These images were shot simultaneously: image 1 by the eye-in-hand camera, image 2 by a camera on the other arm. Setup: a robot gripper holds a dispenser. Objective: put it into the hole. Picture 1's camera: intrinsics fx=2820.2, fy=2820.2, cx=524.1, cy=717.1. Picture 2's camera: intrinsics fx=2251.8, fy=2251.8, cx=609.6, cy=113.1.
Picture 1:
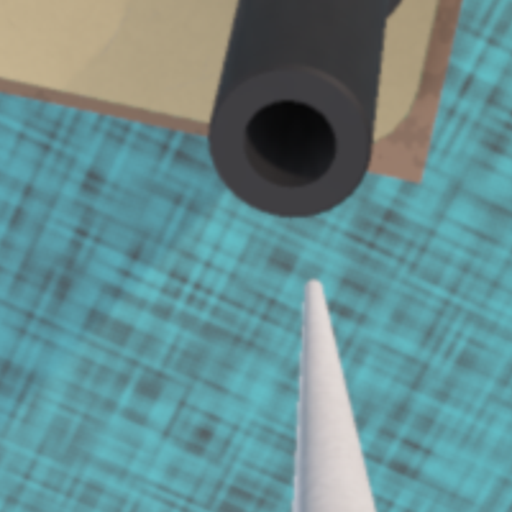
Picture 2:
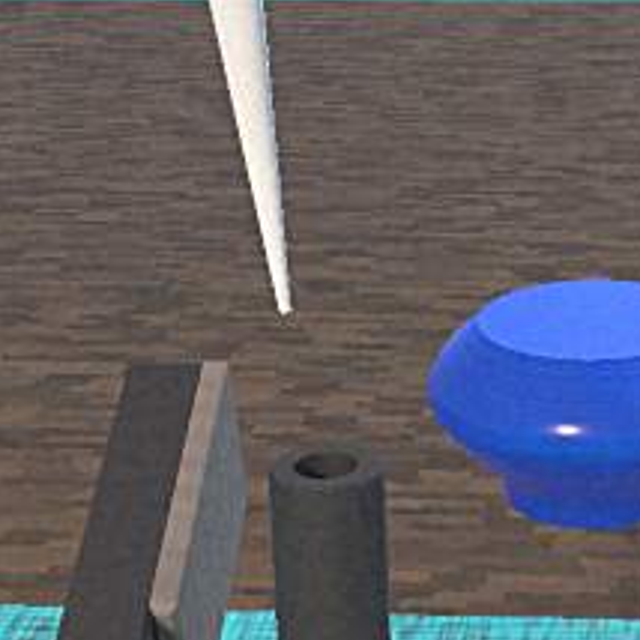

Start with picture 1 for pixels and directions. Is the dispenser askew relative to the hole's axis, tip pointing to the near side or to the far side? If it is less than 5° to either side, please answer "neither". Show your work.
Tip at (313, 288)
30 mm back along its center line: (330, 472)
If it were straight, that would be at (287, 475)
The difference has a component of 8.6 px to the near side
At about 12.22 px/mm, that's 8.6 / 12.22 = 0.7 mm
Its tail end leans asin(0.7 / 30) = 1° that way, so its tip points to the far side
So: neither
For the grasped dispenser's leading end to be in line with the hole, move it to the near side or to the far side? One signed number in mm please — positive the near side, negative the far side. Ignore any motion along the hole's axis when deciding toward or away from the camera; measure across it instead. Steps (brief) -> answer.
Picture 1: tip at (313, 288), hole at (289, 144)
Picture 2: tip at (285, 309), hole at (326, 465)
Let g be the gap along the axis, d the offset away from picture 1's camera, and s the offset to the right in picture 1
s ≈ 3.7 mm
In picture 1 it looks 10.8 mm out along the axis: 0.4 g + 0.92 d - 0.02 s = 10.8
In picture 2 it looks 18.7 mm out along the axis: 0.92 g + 0.4 d - 0.04 s = 18.7
Solving: g = 18.9 mm, d = 3.6 mm
So: 3.6
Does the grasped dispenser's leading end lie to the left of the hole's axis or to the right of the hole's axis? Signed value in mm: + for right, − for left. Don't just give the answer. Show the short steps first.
Tip at (313, 288), hole at (289, 144)
Gap along the axis ≈ 19.1 mm
Pushed straight in, it lands at (326, 189)
Its miss has a component of 43.5 px right
Scale that way ≈ 11.84 px/mm
Offset = 43.5 / 11.84 = 3.7 mm
So: 3.7
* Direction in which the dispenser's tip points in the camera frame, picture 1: [-0.10, -0.56, 0.82]
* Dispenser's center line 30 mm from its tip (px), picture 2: (247, 71)
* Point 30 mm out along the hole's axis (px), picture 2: (315, 229)
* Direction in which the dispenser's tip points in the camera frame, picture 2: [0.10, 0.95, 0.30]
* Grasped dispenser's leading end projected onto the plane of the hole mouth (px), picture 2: (292, 457)
